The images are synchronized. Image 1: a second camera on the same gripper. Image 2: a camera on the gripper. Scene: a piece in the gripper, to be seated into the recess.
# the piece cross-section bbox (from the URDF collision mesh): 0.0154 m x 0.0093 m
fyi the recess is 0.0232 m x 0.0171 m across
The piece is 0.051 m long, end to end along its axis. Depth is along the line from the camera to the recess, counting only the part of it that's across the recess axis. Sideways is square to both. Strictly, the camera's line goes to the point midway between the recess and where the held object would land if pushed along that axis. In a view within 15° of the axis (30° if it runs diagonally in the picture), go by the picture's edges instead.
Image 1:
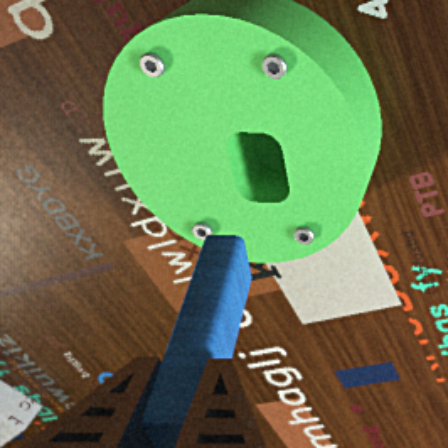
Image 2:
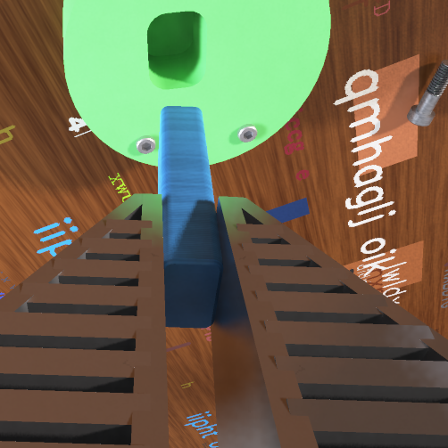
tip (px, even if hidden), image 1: (229, 257)
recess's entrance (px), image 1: (258, 169)
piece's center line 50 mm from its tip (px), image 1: (176, 438)
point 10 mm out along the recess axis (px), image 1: (247, 185)
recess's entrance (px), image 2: (177, 52)
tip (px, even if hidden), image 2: (179, 136)
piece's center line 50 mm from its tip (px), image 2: (188, 293)
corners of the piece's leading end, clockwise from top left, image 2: (163, 106), (200, 108), (194, 163), (160, 162)
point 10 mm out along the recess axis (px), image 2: (183, 69)
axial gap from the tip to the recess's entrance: 42.4 mm
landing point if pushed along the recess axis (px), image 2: (155, 49)
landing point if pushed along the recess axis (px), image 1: (280, 174)
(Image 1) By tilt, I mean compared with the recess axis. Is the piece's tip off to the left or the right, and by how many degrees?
The left, 10°
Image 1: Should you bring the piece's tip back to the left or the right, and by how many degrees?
The right, 10°
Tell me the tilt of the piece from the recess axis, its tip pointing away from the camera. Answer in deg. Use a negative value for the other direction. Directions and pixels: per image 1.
-1
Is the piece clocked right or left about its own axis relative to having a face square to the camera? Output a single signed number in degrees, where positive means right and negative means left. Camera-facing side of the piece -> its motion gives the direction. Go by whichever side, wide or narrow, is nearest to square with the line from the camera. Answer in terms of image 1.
-21
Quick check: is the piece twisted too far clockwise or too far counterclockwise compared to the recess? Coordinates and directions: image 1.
clockwise
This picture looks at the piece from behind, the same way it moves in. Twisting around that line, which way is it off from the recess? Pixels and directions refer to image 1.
Clockwise.
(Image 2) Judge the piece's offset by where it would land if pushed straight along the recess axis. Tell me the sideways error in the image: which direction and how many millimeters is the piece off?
Left, 5.8 mm
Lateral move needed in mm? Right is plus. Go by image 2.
5.8 mm
